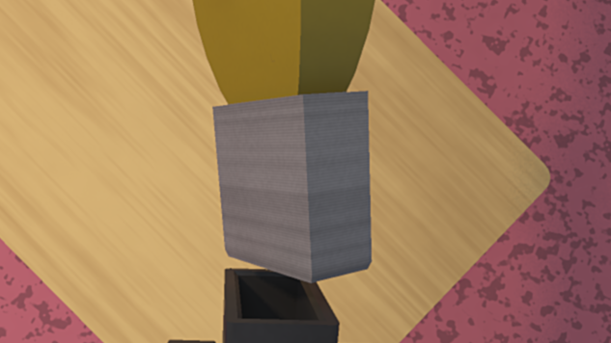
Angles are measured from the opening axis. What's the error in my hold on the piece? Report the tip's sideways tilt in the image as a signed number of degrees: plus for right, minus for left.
7°
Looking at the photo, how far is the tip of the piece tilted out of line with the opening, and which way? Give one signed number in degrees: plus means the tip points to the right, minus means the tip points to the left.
7°
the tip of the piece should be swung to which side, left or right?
left
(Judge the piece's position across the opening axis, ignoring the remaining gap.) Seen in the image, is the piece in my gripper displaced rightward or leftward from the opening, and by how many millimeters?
Rightward, 3.0 mm
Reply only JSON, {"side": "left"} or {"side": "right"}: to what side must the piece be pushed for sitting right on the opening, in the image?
{"side": "left"}
